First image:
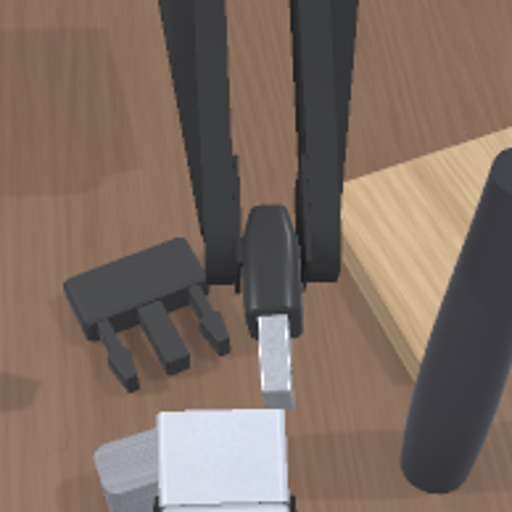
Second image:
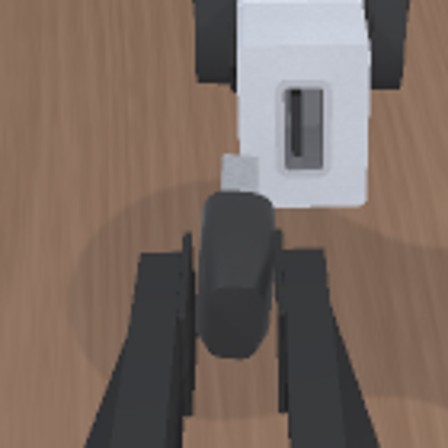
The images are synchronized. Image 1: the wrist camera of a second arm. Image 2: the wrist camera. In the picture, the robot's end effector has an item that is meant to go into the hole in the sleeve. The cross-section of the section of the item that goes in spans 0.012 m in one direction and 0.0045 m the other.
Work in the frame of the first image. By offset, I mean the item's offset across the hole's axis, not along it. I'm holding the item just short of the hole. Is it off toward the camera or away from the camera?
It's off away from the camera.

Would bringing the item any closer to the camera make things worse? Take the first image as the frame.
No

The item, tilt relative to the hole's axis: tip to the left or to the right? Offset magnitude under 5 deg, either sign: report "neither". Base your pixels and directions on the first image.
neither

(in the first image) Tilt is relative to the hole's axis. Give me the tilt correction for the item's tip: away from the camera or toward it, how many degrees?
Toward the camera, 3.8°

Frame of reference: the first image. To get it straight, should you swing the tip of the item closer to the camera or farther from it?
closer

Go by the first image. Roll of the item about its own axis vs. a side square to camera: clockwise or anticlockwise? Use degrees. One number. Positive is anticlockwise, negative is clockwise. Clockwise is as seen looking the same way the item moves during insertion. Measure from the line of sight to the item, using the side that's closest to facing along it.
-2.6

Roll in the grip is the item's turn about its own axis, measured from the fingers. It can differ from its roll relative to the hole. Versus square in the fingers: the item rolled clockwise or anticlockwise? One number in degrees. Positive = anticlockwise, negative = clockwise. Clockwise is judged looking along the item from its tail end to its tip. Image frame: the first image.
-6.9

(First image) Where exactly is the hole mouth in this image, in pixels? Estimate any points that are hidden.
[221, 435]

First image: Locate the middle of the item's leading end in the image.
[278, 401]

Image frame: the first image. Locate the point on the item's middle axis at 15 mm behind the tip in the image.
[274, 308]

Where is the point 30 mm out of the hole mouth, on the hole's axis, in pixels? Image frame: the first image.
[214, 248]

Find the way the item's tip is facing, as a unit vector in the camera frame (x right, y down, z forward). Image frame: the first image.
[0.05, 0.99, -0.15]

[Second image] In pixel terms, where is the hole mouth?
[303, 129]

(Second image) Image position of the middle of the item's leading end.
[236, 194]

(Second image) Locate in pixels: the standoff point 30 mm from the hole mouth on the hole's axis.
[311, 260]

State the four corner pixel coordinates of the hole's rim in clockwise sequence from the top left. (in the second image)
[283, 87], [323, 87], [322, 169], [284, 170]

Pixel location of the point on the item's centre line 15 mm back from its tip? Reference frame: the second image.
[235, 253]

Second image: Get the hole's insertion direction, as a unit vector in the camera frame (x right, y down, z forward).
[-0.04, -0.60, 0.80]

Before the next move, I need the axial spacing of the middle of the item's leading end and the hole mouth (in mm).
6.9 mm

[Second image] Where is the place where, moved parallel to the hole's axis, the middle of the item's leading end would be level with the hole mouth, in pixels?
[237, 167]

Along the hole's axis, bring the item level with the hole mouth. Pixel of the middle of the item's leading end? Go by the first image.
[280, 444]

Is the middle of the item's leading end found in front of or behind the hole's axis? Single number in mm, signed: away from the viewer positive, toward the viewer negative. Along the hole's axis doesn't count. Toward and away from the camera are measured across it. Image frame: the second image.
5.7

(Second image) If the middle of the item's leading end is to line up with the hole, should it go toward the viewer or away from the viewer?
toward
